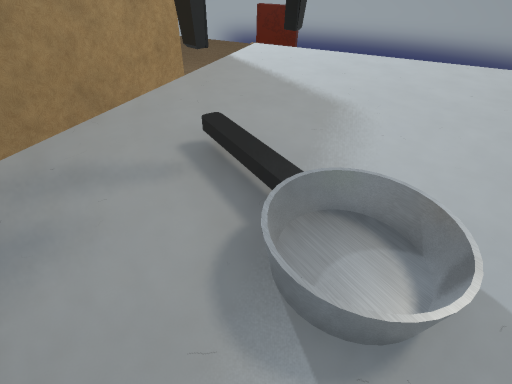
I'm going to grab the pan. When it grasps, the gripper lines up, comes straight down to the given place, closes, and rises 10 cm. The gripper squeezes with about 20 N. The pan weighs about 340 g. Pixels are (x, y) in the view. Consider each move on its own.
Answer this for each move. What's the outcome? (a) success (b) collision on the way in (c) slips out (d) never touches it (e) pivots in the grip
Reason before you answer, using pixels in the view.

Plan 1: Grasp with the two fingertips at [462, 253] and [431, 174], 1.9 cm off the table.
Way in: a finger hits the pan at [468, 232].
Answer: b

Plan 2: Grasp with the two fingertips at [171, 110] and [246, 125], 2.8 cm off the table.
Way in: clear.
The fingers overlap it by 0.3 cm from their tips.
They meet a corner or a slope.
That's too steep for friction to hold.
Answer: c
